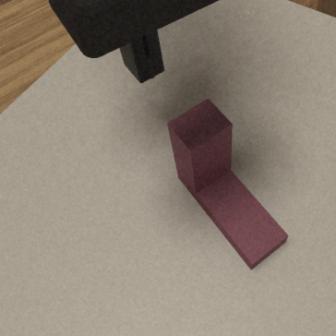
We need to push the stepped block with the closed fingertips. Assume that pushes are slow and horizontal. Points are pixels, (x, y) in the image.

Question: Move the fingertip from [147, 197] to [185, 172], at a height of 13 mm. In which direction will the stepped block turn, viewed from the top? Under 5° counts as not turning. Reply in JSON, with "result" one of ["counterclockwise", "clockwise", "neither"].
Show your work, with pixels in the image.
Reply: In the image, it goes mostly right.
The center of mass is at [215, 175]. Projected to the push's height, it's at [215, 183].
The push's line passes above the center of mass.
Pushing right, above the center of mass, turns it clockwise.
Answer: {"result": "clockwise"}
